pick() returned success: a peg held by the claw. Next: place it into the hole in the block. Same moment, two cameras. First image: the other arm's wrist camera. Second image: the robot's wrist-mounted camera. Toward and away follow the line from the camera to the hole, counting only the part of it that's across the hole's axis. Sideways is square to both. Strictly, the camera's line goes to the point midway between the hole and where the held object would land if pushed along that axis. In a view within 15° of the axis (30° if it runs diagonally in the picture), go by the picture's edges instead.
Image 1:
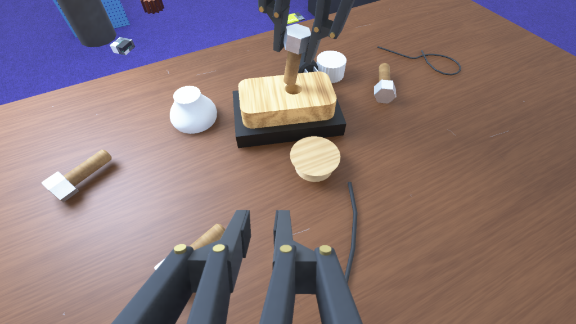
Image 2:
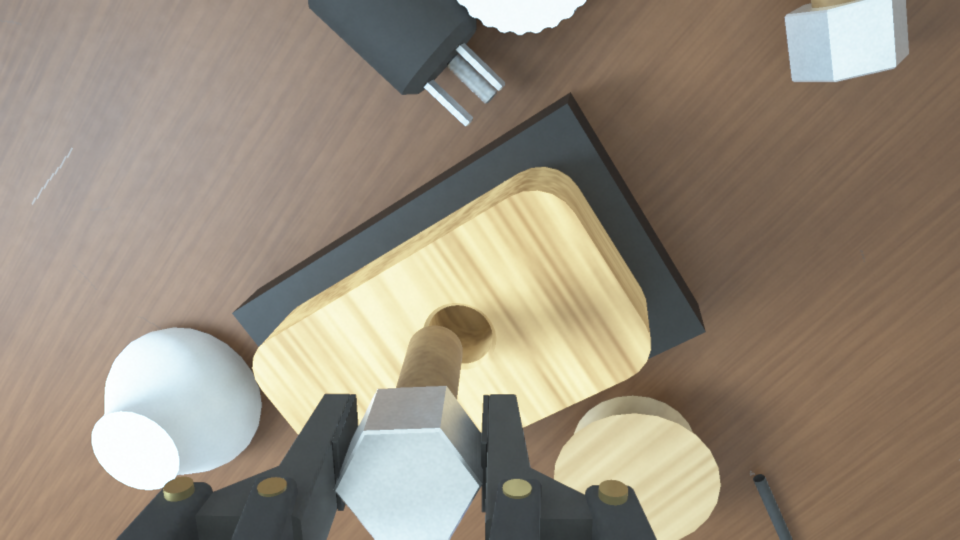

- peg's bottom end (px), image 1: (289, 82)
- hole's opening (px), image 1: (293, 88)
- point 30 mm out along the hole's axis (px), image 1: (293, 65)
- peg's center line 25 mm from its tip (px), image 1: (292, 63)
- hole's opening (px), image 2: (459, 336)
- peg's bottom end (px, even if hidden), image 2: (435, 347)
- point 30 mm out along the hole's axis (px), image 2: (435, 397)
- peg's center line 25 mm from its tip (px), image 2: (426, 394)
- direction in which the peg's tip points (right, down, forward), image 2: [0.03, -0.32, 0.95]
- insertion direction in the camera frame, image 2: [0.16, -0.38, 0.91]
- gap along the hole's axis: 6.7 mm
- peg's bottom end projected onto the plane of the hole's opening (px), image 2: (441, 335)
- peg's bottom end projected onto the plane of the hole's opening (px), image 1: (289, 87)
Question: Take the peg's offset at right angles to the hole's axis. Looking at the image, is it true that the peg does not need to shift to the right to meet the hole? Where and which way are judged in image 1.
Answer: No
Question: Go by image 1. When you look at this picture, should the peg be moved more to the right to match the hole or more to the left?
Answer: right
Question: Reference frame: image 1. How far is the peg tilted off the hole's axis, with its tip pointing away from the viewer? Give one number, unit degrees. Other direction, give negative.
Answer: -0.6
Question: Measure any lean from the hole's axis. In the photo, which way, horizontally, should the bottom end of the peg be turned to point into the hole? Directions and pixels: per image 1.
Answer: Right
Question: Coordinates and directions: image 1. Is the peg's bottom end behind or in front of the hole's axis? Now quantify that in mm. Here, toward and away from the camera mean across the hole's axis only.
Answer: 2.0 mm behind
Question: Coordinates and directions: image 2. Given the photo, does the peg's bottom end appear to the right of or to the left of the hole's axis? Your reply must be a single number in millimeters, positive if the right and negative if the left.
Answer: -4.5
